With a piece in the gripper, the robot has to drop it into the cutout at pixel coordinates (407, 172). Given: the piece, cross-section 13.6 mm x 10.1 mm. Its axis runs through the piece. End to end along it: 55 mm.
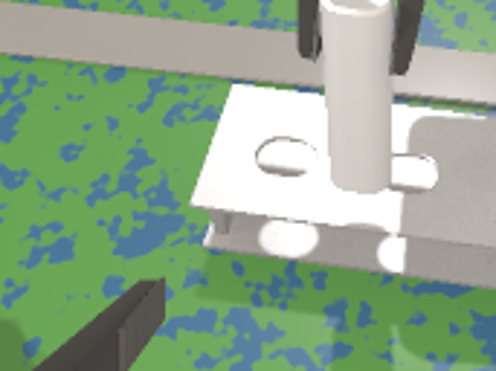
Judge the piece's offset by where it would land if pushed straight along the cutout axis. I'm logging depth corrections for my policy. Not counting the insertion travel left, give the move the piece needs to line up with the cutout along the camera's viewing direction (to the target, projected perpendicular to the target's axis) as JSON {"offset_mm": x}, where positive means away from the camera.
{"offset_mm": 8.7}

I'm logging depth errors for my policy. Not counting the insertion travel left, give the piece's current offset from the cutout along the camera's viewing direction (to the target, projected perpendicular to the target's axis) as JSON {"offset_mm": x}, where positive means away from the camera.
{"offset_mm": -8.7}

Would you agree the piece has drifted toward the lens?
Yes

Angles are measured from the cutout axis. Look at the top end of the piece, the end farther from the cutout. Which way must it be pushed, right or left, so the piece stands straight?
Left

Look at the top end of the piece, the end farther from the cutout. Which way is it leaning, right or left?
Right

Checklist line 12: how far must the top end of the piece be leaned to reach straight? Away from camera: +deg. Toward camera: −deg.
-4°

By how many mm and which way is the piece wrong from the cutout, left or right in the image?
10.3 mm left
